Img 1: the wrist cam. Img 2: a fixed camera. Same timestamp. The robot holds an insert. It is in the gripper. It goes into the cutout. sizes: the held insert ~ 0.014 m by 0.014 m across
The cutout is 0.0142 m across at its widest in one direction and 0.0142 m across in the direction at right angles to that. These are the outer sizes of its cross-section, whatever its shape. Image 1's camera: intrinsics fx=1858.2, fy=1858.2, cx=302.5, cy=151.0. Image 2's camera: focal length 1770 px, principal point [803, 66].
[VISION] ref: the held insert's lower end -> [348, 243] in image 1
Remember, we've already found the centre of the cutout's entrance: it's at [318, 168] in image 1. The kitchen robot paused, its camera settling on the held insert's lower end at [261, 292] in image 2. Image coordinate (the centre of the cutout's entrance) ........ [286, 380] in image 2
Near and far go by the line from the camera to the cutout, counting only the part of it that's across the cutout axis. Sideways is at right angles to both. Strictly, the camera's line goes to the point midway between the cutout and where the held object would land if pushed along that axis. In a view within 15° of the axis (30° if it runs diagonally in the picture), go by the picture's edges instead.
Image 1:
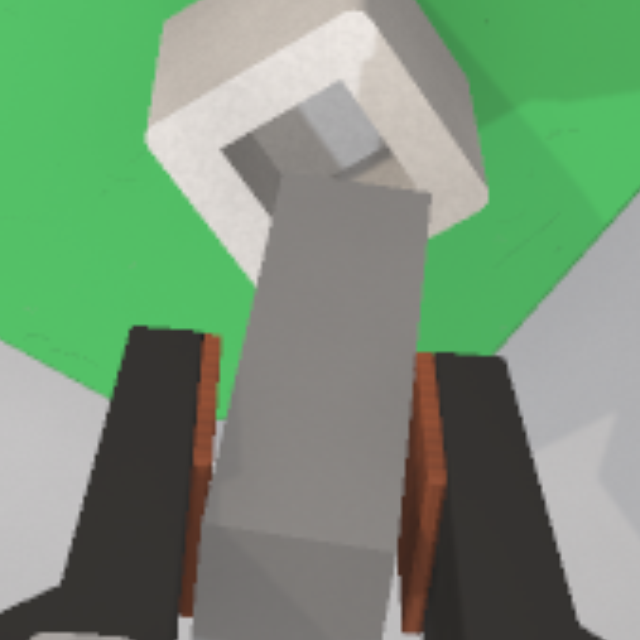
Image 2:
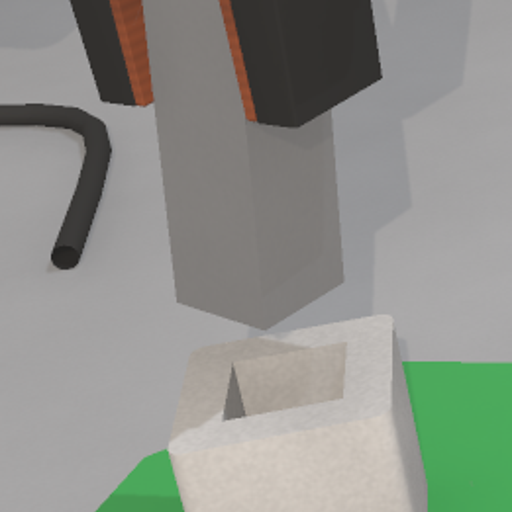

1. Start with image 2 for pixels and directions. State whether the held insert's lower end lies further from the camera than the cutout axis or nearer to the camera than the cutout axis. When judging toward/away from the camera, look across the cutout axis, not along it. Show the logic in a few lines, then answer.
Image 2: tip at [261, 292], cutout at [286, 380]
Image 1: tip at [348, 243], cutout at [318, 168]
Let g be the gap along the axis, d the offset away from image 2's camera, and s the offset to the right in image 2
s ≈ -0.5 mm
In image 2 it looks 11.2 mm out along the axis: 0.88 g + 0.47 d = 11.2
In image 1 it looks 2.7 mm across the axis (right is positive): 0.66 d - 0.75 s = 2.7
Solving: g = 10.8 mm, d = 3.5 mm
So: Further
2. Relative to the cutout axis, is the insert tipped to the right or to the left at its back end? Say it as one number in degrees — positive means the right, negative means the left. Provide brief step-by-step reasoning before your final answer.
Tip at [261, 292]
20 mm back along its center line: [247, 143]
If it were straight, that would be at [226, 144]
The difference has a component of 20.6 px to the right
At about 8.86 px/mm, that's 20.6 / 8.86 = 2.3 mm
Its back end leans asin(2.3 / 20) = 7° that way, so its tip points to the left
So: 7
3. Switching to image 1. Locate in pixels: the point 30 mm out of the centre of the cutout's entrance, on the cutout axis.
[322, 337]
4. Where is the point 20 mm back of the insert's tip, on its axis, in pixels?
[327, 373]
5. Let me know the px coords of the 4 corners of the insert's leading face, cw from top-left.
[282, 171], [431, 192], [412, 313], [269, 293]
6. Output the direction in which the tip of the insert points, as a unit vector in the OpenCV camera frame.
[0.11, -0.51, 0.85]
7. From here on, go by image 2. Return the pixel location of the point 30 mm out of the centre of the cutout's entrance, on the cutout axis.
[234, 159]
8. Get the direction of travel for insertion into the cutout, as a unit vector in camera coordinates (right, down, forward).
[0.10, 0.93, 0.36]
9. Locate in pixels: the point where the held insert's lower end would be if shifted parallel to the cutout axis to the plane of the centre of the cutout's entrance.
[279, 367]
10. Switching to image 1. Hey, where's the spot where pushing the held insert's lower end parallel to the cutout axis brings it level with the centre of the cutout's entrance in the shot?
[346, 188]
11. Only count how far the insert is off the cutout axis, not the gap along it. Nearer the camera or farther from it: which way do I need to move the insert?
Nearer the camera.
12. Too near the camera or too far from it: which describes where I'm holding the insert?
Too far from it.
